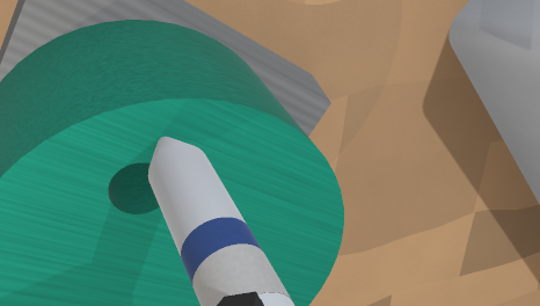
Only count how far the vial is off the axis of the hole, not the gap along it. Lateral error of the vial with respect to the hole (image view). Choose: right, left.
Right
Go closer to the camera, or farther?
Farther.
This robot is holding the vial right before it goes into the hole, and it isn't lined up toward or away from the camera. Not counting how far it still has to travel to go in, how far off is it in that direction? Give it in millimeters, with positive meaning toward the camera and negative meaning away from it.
+10 mm
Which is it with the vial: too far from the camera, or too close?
Too close to the camera, 10 mm.
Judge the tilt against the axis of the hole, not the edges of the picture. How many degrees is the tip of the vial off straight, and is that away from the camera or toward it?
2°, toward the camera
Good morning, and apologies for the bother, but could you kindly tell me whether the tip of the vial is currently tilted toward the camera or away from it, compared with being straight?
Toward
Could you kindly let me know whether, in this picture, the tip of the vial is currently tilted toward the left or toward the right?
The tip is tilted toward the left.
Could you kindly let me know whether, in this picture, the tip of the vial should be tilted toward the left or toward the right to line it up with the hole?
The tip should be tilted toward the right.
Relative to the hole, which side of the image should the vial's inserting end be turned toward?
Right
